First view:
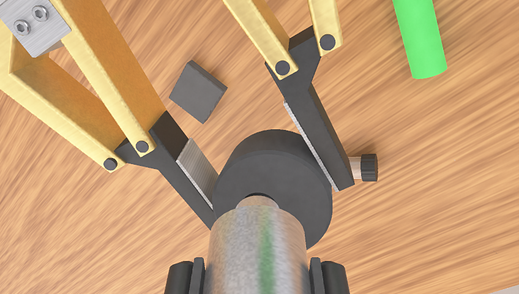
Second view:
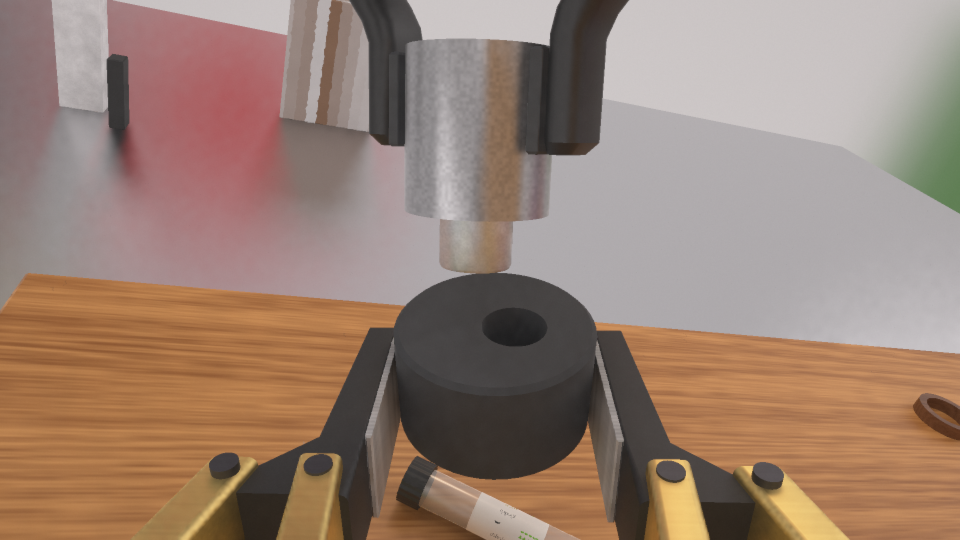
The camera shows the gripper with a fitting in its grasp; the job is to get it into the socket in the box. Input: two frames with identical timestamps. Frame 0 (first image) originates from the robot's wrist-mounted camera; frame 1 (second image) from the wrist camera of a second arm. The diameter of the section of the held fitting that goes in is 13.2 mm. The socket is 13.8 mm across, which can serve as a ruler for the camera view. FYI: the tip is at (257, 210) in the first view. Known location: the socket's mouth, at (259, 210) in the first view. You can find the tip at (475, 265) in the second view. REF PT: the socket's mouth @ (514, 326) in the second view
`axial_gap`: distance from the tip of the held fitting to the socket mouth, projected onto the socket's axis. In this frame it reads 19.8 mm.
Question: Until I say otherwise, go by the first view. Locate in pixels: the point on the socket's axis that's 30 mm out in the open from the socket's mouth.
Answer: (243, 263)
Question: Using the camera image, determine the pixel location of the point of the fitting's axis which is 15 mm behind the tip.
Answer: (257, 252)
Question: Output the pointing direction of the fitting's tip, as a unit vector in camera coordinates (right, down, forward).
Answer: [0.00, -0.61, 0.79]
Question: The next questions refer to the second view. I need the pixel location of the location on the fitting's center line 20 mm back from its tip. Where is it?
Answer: (478, 155)
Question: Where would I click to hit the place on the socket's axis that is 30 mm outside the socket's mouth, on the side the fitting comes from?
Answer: (518, 195)
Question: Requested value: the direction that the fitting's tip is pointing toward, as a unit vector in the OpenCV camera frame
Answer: [-0.03, 0.98, 0.22]
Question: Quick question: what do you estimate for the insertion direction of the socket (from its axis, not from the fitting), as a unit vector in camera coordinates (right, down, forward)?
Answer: [0.00, 0.86, 0.52]
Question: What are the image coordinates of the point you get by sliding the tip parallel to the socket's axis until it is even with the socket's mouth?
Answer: (475, 351)
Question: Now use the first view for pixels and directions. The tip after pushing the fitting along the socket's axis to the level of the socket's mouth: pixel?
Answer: (266, 181)
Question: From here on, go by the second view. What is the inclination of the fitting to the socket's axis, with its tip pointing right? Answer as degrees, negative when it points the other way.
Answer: -2
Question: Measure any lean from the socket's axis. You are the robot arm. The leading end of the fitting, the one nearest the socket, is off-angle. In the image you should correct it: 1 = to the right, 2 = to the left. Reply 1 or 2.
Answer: 1
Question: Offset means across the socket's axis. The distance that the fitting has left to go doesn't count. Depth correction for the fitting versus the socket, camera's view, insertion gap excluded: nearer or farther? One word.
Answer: farther
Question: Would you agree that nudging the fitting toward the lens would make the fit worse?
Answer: Yes
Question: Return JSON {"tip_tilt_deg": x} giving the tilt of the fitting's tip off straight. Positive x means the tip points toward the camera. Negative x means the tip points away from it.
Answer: {"tip_tilt_deg": 19}
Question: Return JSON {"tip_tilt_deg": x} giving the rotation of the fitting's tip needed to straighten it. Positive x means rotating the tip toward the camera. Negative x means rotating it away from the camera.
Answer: {"tip_tilt_deg": -19}
